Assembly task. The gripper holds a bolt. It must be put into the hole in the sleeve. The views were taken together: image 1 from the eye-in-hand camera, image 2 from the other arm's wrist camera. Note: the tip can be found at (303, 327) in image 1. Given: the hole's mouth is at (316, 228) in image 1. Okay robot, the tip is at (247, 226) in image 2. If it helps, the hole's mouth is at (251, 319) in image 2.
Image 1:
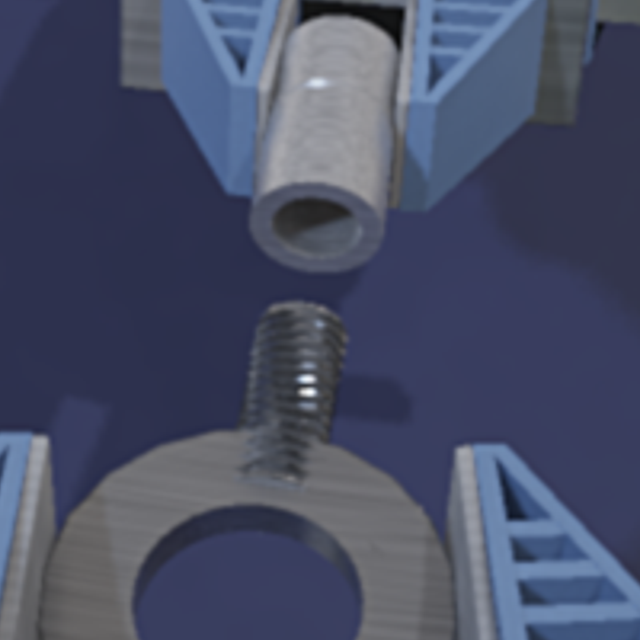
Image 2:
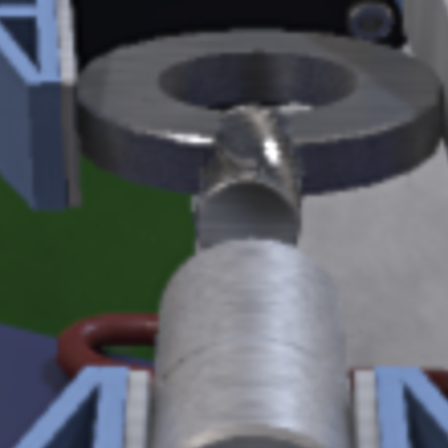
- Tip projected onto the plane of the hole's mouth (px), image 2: (246, 308)
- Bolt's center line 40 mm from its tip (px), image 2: (261, 66)
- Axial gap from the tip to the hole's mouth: 12.6 mm
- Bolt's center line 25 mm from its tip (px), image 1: (254, 581)

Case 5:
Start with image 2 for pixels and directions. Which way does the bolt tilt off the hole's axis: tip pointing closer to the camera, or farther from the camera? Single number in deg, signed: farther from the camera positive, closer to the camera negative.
-5

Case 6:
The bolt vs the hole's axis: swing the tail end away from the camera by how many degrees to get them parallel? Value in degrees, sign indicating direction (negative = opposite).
-5

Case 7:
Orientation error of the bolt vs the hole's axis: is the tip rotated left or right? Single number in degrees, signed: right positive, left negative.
-2

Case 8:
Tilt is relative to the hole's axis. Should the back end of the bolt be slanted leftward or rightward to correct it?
It should be slanted leftward.
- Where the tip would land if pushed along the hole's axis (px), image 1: (319, 222)

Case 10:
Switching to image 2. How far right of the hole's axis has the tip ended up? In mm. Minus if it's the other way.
-0.3

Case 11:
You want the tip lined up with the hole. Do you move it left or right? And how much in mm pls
Right, 0.3 mm
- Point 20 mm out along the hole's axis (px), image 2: (251, 194)

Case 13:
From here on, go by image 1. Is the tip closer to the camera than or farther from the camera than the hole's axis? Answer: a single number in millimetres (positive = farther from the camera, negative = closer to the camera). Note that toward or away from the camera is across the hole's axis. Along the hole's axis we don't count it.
-0.8
